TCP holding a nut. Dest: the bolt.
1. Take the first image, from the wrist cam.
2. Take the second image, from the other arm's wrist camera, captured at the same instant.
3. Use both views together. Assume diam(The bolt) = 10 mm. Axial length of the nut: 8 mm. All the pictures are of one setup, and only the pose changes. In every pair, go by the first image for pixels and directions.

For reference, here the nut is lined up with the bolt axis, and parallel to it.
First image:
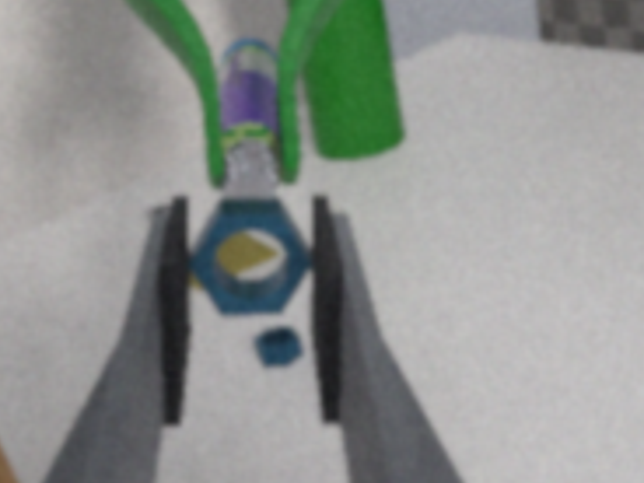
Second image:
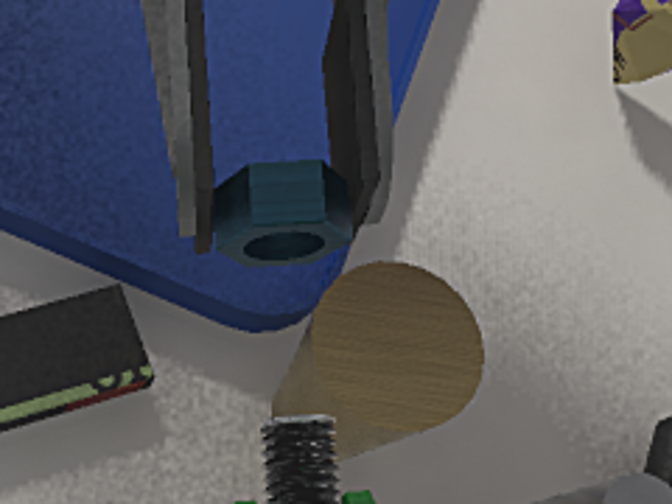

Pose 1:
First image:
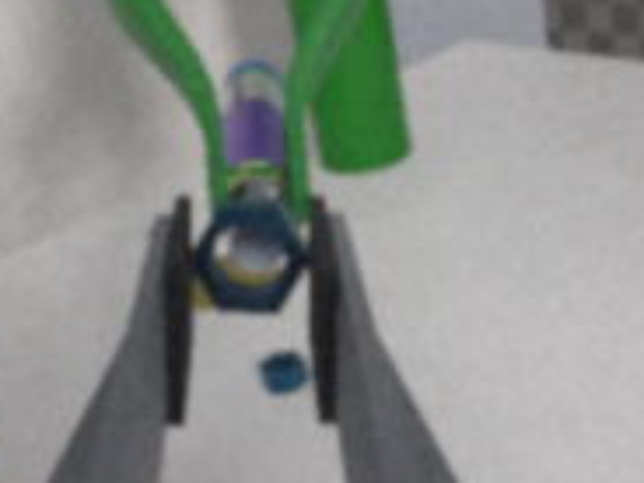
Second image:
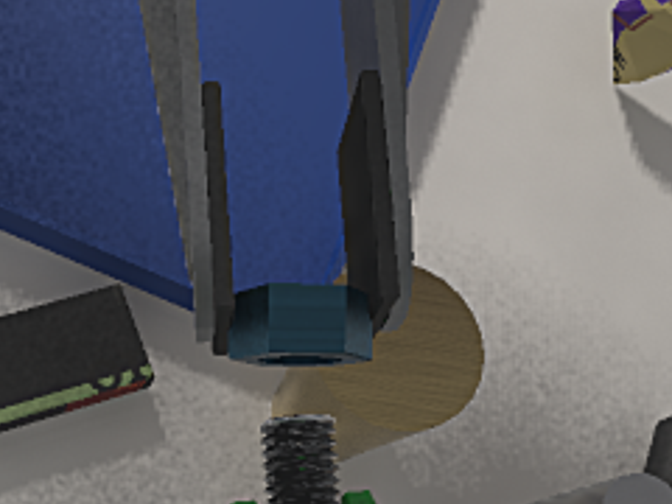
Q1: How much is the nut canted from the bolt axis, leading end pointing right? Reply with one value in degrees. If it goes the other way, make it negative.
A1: +4

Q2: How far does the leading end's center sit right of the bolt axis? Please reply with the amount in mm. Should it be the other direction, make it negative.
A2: -0.7
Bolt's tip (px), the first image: [256, 246]
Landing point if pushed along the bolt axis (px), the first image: [252, 233]
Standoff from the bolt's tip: 7.5 mm

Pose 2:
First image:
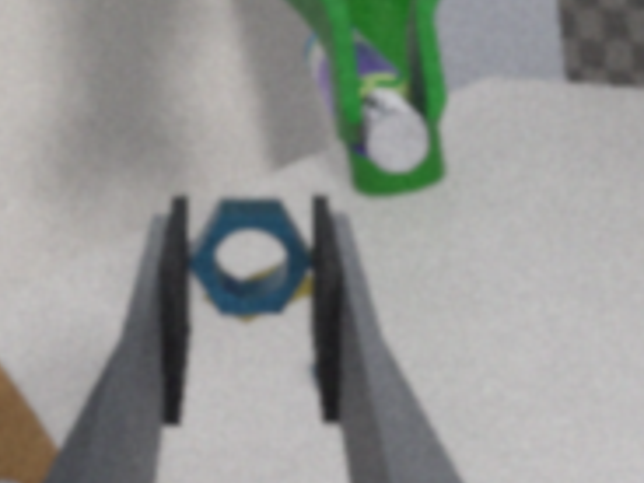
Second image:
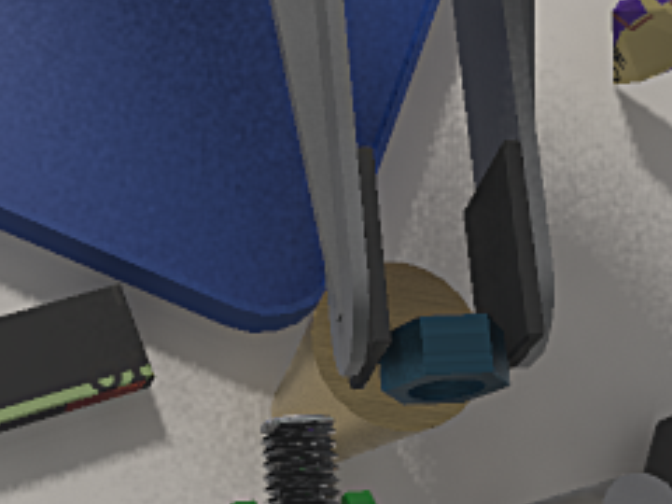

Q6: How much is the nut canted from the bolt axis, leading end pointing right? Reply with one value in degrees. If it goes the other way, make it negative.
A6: +1

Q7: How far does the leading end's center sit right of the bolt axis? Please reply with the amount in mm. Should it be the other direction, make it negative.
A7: -23.2
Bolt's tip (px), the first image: [398, 142]
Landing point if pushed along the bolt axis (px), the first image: [249, 235]
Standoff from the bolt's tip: 6.1 mm

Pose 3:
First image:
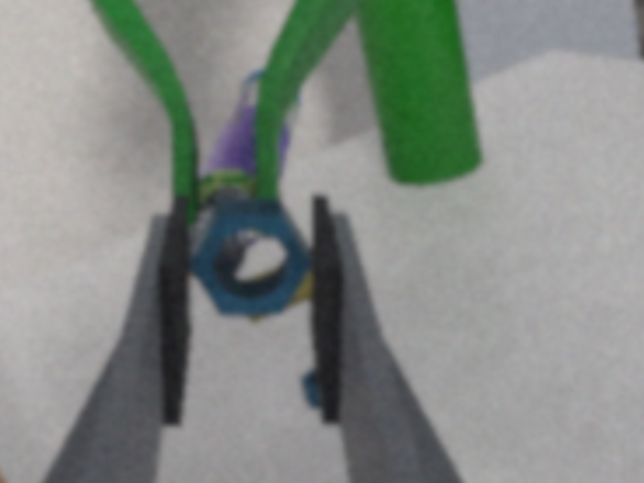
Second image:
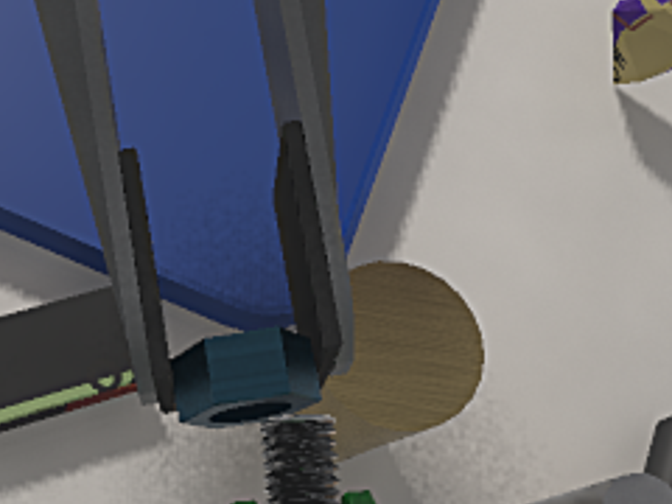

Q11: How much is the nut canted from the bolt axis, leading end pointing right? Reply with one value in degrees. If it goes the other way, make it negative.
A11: -5

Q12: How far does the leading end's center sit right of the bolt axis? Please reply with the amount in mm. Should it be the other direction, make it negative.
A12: +5.0
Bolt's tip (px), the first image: [212, 257]
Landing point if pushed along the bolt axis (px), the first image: [250, 244]
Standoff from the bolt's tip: 1.0 mm

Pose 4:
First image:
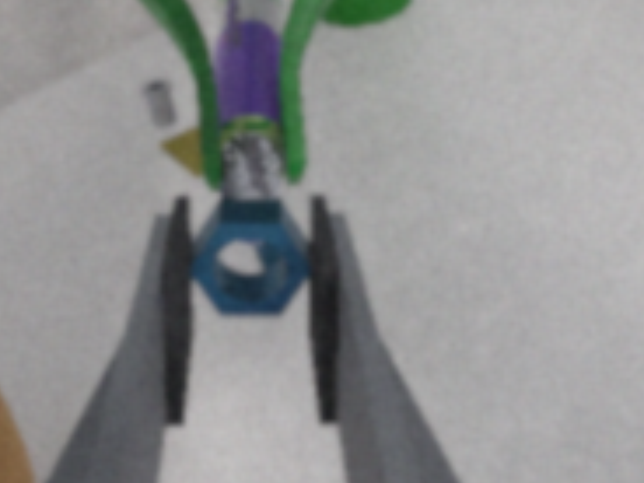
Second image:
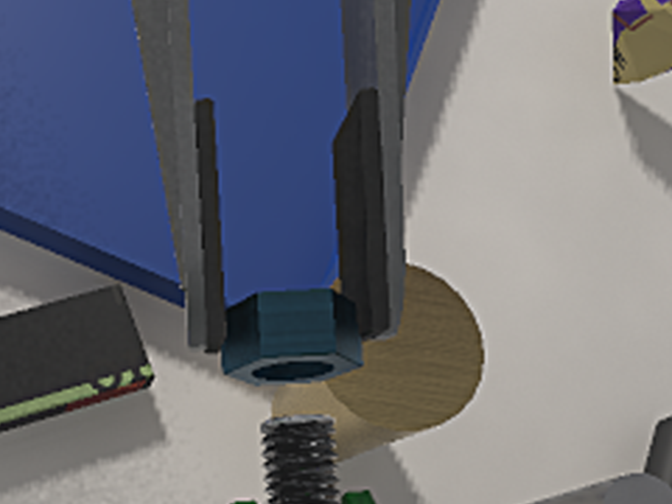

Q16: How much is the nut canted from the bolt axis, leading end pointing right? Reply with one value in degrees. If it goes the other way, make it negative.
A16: 0

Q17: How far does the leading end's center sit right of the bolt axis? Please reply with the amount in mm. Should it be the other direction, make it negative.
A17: 0.0
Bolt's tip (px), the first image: [250, 219]
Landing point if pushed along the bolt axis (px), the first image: [250, 221]
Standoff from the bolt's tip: 6.8 mm

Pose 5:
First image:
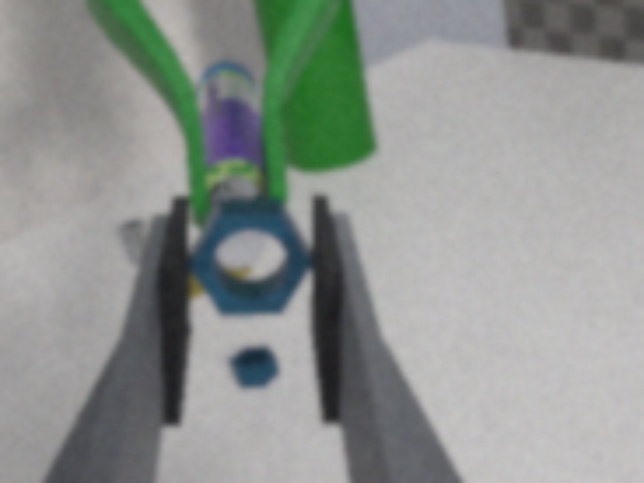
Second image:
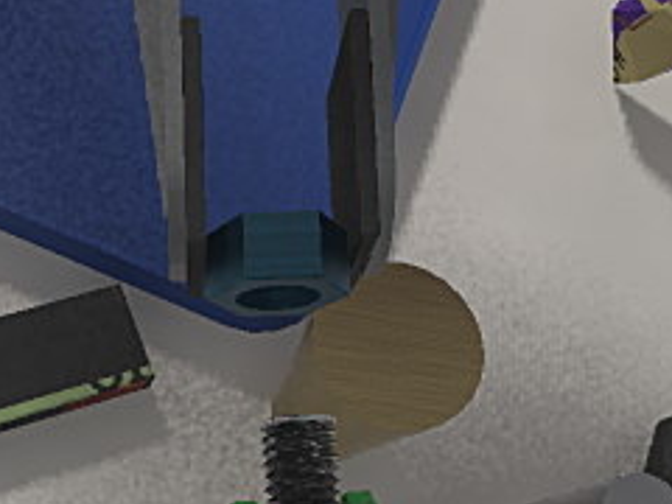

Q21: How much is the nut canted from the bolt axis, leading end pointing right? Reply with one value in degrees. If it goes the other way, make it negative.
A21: +2

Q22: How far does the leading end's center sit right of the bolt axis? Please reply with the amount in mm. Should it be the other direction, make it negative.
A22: +2.1
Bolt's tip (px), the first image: [236, 242]
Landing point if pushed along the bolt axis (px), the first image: [247, 214]
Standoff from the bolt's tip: 15.2 mm
